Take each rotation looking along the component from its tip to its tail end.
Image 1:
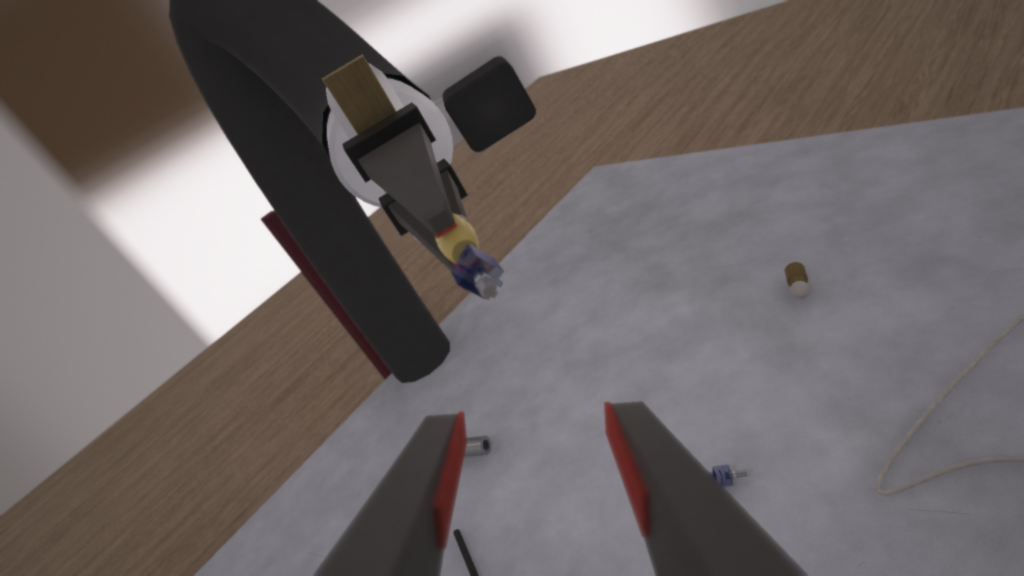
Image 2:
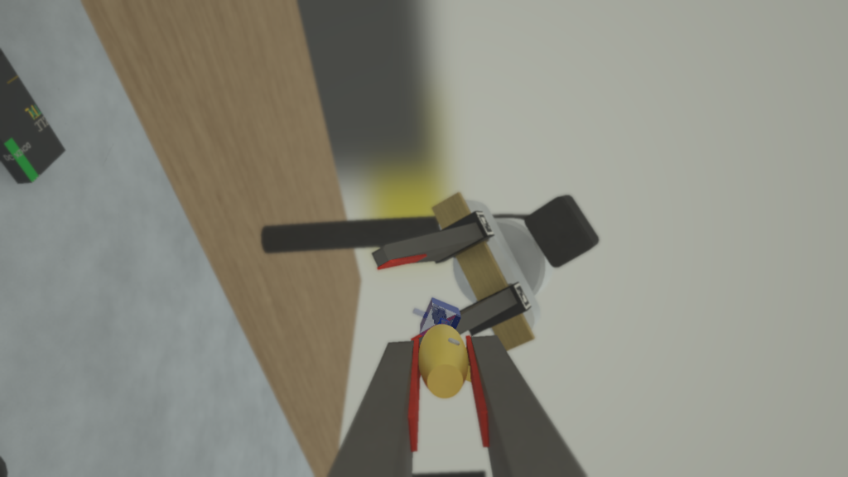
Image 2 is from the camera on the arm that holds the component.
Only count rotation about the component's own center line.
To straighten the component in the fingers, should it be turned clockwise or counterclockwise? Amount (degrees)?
Clockwise, 27 deg
